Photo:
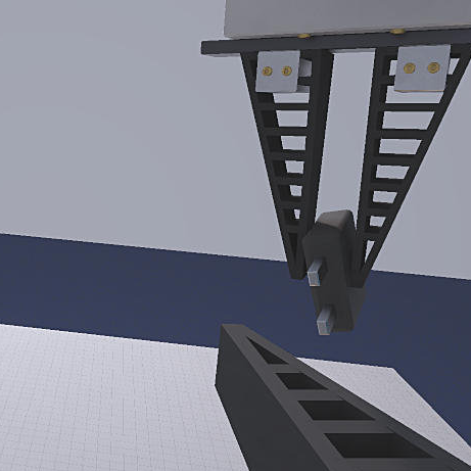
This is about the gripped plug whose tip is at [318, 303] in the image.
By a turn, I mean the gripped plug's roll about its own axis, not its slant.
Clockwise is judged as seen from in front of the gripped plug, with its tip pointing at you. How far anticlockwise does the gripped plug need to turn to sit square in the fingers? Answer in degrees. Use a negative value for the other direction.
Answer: -14
